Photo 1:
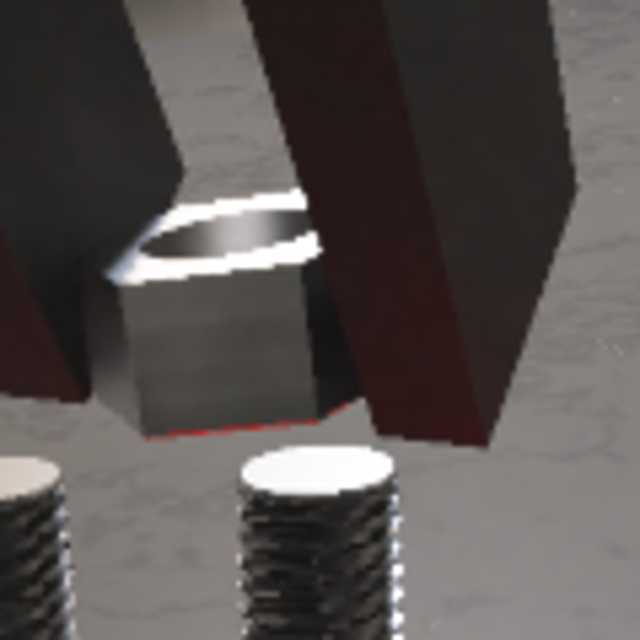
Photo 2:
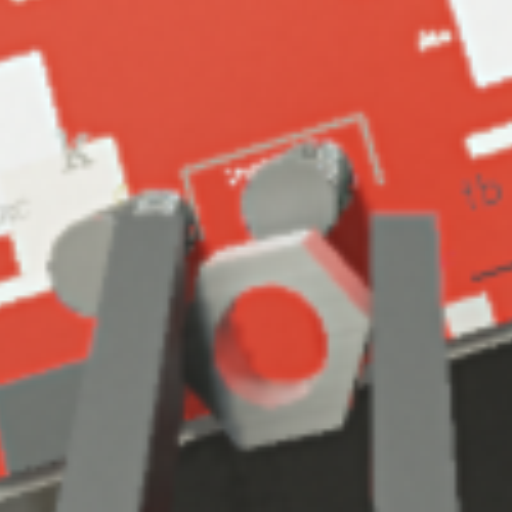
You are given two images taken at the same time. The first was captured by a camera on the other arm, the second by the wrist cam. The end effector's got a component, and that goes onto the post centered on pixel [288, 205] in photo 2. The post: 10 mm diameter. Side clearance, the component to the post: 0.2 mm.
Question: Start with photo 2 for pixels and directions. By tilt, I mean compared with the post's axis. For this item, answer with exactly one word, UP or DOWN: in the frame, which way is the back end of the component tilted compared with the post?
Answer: DOWN

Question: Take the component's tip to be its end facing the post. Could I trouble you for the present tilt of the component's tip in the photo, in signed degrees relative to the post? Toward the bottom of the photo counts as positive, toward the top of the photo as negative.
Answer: -3°

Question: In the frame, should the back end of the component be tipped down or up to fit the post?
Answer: up

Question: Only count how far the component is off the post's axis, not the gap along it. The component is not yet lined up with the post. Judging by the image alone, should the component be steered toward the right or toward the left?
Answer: Toward the left

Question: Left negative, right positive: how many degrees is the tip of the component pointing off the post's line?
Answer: 4°

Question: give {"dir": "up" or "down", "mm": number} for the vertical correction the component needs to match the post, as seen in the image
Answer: {"dir": "up", "mm": 10.2}

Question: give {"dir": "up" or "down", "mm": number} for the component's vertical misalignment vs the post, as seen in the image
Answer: {"dir": "down", "mm": 10.2}

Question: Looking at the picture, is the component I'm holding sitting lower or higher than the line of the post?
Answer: lower
